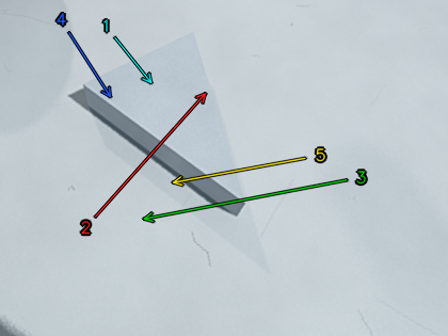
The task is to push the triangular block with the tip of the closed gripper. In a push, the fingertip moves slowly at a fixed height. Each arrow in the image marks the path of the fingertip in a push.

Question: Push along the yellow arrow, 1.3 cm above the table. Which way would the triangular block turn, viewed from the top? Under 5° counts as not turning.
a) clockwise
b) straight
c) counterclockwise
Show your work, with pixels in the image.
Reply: The push goes from (305, 158) to (173, 182).
In the image, it goes mostly left.
The center of mass is at (170, 110). Projected to the push's height, it's at (170, 105).
The push's line passes below the center of mass.
Pushing left, below the center of mass, turns it clockwise.
Answer: a
